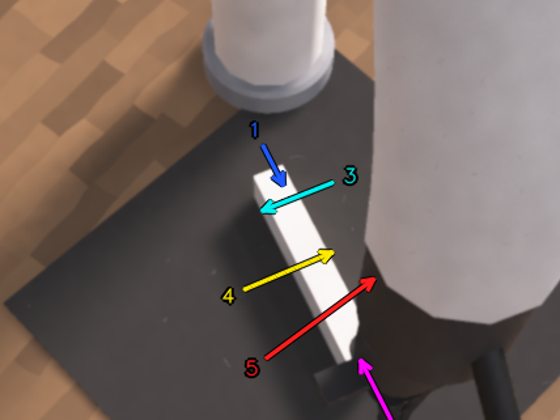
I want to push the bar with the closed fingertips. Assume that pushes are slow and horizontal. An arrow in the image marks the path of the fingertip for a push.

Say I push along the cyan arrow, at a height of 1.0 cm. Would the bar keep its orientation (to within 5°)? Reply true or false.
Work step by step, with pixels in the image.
The push goes from (332, 182) to (262, 210).
In the image, it goes mostly left.
The center of mass is at (315, 274).
The push's line passes above the center of mass.
Pushing left, above the center of mass, turns it counterclockwise.
Answer: false
